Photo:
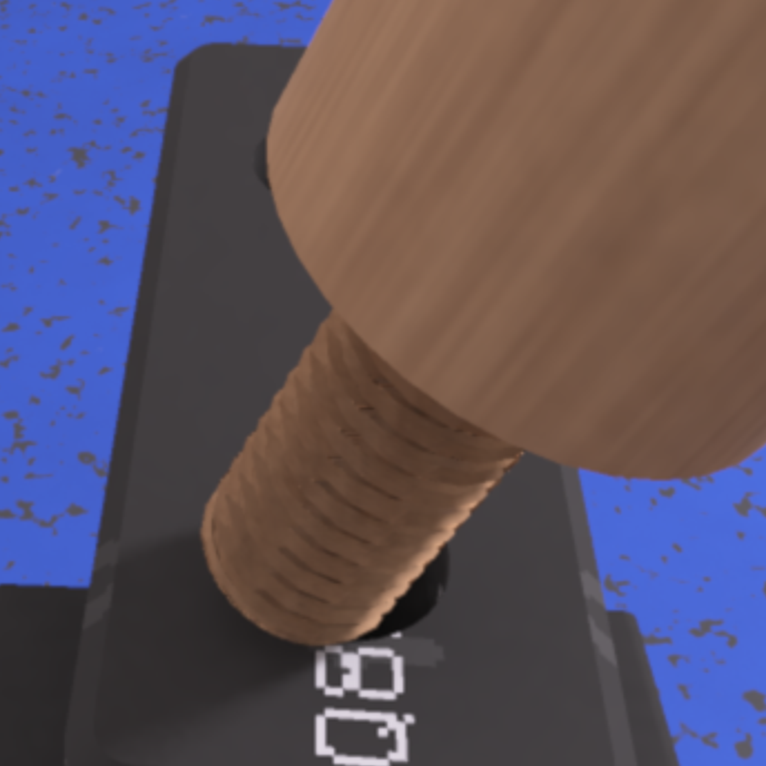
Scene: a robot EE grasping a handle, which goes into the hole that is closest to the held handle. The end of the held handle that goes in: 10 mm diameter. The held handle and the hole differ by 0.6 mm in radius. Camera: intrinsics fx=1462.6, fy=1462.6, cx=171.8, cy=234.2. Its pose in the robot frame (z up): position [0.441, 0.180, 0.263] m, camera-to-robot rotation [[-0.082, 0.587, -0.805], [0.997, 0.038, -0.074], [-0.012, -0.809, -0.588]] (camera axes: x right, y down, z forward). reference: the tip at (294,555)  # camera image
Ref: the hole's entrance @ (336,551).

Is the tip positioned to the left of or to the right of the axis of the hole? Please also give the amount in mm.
left, 2.0 mm

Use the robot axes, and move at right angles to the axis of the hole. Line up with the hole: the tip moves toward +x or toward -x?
-x

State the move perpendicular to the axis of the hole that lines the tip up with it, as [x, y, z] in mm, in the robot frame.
[-2.3, 2.2, 0.0]

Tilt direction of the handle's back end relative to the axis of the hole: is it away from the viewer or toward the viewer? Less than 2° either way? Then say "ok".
toward

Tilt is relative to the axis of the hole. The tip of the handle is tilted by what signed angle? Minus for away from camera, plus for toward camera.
-6°

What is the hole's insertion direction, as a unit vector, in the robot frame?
[0.00, -0.02, -1.00]

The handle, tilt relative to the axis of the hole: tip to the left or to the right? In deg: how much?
left, 20°

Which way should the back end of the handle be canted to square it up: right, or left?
It should be canted left.

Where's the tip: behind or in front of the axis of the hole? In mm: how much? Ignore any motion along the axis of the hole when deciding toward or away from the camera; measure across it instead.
in front, 2.4 mm

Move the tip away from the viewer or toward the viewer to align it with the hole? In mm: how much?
away, 2.4 mm
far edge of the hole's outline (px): (343,471)
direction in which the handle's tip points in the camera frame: [-0.33, 0.67, 0.67]
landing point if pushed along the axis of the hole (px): (292,583)
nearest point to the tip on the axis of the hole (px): (339,523)
